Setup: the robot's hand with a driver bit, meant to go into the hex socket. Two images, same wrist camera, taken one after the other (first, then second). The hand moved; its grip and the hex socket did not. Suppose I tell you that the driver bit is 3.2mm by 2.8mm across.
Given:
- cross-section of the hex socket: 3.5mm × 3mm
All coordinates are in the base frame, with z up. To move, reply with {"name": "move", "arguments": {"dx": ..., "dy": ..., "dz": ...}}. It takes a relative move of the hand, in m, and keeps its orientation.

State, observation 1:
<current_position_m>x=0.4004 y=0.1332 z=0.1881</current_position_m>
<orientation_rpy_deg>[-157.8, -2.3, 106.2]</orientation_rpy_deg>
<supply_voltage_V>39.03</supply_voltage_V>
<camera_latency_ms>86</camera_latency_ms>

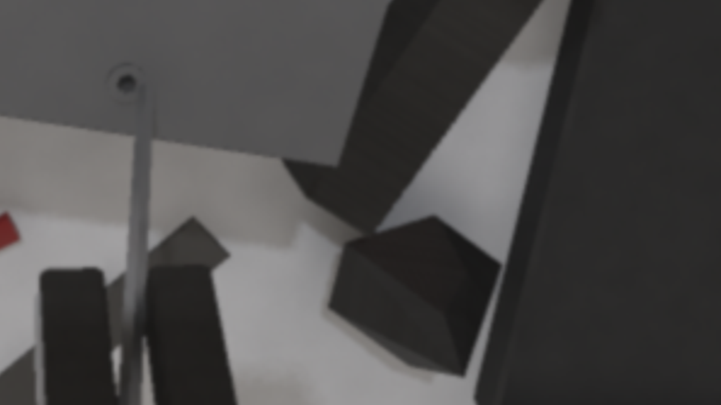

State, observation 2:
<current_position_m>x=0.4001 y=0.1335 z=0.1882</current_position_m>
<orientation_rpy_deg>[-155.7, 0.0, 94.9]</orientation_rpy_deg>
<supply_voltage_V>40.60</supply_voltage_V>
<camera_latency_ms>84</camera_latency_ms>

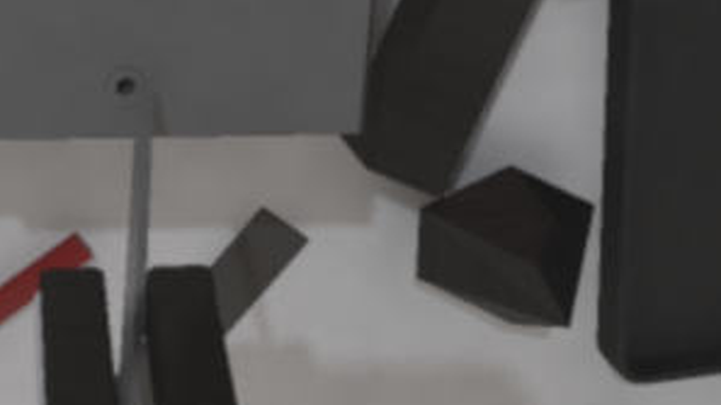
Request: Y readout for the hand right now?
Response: 0.1335 m
